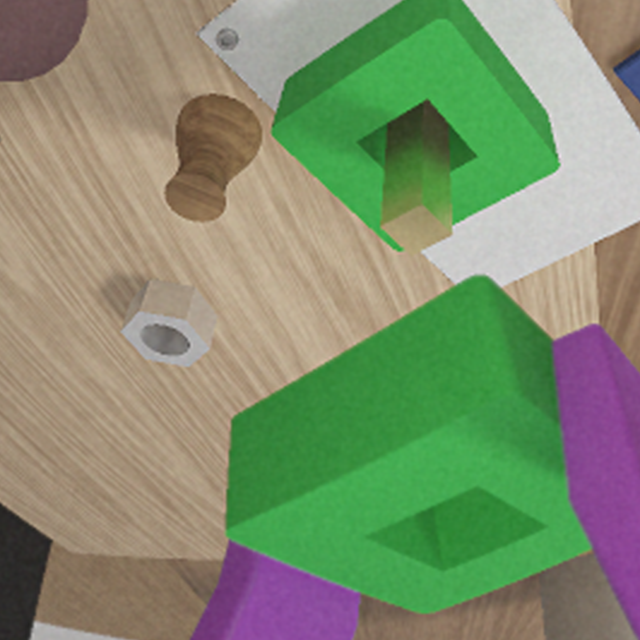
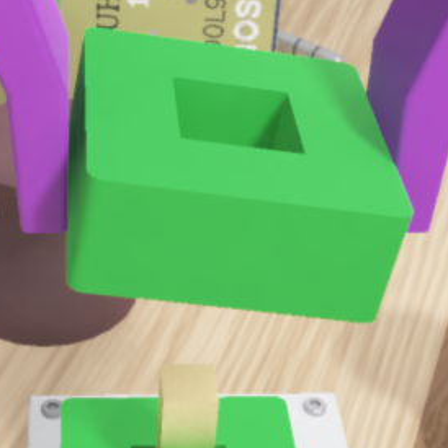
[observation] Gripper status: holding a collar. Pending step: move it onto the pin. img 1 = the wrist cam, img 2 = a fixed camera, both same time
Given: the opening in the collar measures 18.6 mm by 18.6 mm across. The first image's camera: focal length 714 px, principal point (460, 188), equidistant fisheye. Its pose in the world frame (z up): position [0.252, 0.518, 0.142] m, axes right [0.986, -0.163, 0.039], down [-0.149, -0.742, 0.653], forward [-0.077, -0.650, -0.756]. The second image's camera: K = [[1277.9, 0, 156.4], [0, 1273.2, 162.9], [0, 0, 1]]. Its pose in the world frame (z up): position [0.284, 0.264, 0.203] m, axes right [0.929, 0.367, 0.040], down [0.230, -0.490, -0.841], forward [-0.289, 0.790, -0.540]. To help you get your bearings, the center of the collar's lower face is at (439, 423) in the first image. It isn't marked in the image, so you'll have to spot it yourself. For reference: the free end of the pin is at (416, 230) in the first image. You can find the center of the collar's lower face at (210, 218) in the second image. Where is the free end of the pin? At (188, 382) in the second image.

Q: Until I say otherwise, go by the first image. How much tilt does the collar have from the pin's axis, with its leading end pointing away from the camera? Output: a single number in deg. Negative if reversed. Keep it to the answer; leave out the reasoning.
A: +5
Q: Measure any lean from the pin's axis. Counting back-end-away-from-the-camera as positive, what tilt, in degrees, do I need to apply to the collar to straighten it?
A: 5 degrees
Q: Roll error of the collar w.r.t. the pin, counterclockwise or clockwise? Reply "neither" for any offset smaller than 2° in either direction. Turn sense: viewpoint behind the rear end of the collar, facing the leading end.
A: neither
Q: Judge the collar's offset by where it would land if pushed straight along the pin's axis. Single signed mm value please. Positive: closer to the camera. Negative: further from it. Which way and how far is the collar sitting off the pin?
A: -3
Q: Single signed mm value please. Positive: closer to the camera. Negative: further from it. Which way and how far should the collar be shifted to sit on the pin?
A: 3
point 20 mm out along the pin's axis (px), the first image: (416, 314)
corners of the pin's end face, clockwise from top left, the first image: (380, 226), (422, 204), (453, 234), (411, 256)
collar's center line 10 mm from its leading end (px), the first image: (449, 477)
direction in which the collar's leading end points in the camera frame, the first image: [-0.15, -0.58, 0.80]
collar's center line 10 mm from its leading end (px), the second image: (223, 165)
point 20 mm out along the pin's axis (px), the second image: (195, 295)
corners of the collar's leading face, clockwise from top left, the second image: (67, 125), (325, 159), (378, 326), (65, 292)
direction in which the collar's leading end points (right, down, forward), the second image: [-0.18, 0.84, 0.52]
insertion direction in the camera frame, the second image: [-0.04, 0.84, 0.54]
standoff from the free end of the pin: 39 mm
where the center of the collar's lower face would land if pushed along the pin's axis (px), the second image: (196, 401)
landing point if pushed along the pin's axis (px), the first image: (435, 243)
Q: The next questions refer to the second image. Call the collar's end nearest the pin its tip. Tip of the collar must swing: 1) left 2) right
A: 2
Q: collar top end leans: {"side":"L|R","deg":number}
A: {"side":"R","deg":8}
